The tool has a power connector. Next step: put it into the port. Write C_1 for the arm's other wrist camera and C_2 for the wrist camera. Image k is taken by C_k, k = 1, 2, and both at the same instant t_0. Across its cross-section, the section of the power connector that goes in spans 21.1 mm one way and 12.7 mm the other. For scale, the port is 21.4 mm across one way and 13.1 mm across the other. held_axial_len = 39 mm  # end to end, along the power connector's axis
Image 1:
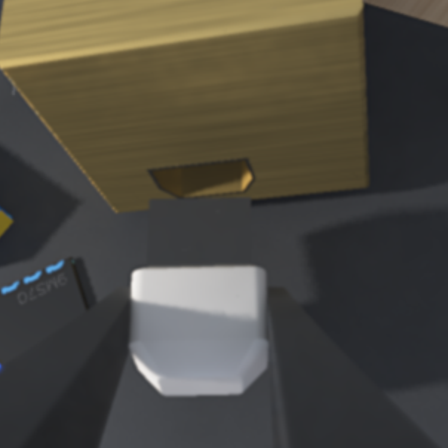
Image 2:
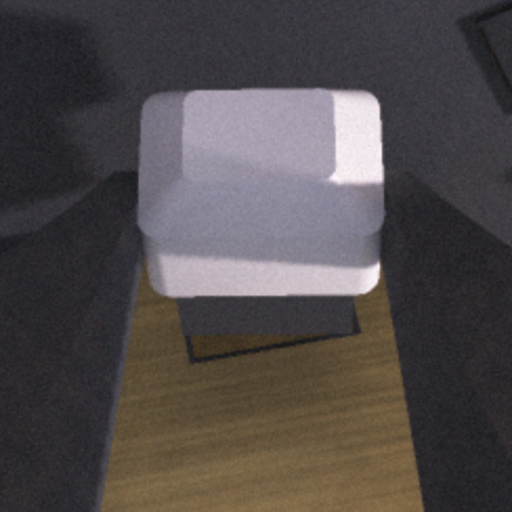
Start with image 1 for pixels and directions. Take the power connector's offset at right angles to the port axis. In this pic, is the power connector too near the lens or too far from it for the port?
Too near

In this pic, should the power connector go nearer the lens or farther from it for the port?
Farther

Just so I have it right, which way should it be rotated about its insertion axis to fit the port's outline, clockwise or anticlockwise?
Anticlockwise

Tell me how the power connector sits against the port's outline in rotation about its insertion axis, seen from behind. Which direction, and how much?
Clockwise, 11 degrees

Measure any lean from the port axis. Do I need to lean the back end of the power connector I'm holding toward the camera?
No.
